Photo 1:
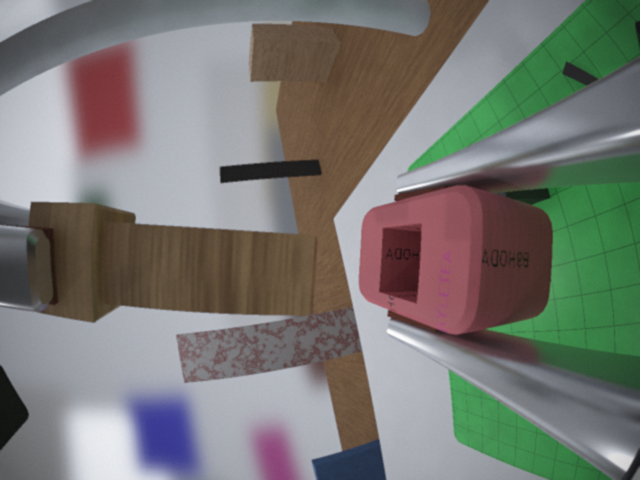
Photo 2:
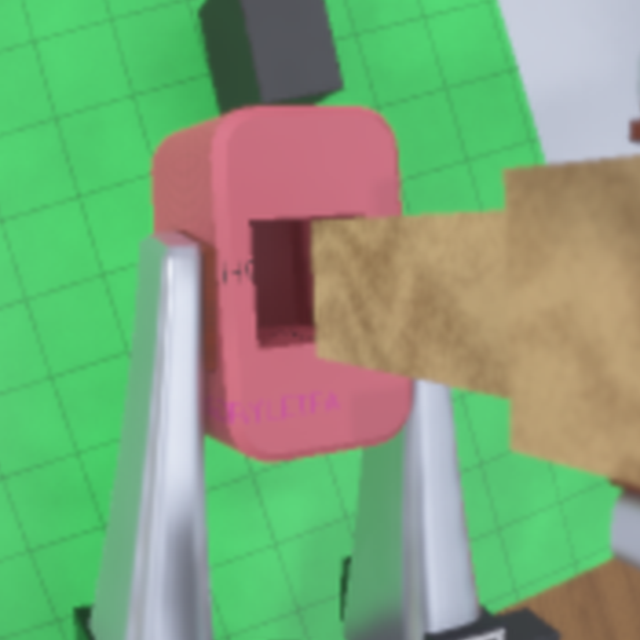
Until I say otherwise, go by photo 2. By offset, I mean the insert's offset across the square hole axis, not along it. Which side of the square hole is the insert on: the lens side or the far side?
the lens side
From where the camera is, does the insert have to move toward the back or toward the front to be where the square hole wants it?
back
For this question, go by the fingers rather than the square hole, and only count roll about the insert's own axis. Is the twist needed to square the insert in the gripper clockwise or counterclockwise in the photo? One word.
clockwise
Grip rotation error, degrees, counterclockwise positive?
+6°
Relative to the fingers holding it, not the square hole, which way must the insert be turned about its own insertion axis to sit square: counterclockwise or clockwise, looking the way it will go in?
Clockwise
